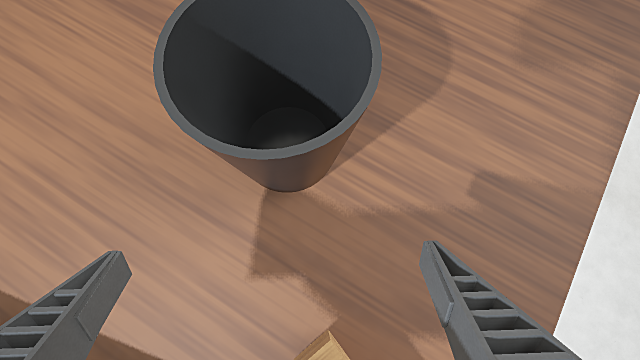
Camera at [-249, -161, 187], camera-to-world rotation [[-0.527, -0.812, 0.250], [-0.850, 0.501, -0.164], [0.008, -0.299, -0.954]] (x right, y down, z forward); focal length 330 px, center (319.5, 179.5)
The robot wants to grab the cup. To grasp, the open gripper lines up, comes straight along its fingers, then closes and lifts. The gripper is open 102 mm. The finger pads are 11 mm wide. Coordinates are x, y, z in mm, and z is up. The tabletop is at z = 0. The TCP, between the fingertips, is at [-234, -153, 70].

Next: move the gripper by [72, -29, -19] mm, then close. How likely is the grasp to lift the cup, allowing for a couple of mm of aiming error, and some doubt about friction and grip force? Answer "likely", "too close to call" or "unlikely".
likely

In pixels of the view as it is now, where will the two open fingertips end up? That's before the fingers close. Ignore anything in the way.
[149, 98] and [366, 93]

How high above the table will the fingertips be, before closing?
51 mm

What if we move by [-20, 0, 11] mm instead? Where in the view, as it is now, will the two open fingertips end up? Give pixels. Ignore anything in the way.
[133, 319] and [473, 307]

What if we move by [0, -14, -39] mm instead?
[202, 250] and [420, 243]
